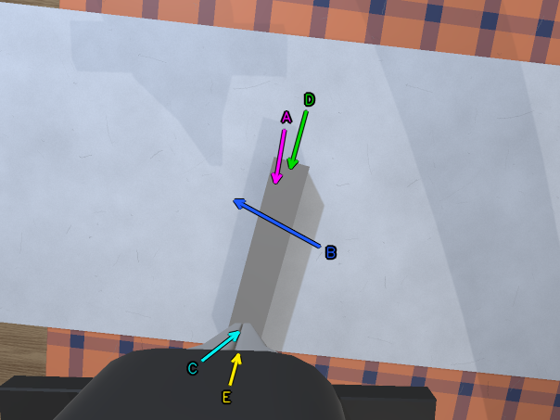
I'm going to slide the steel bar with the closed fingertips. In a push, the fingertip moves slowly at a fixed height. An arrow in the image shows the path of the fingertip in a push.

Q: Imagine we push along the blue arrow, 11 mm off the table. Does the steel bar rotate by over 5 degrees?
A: Yes
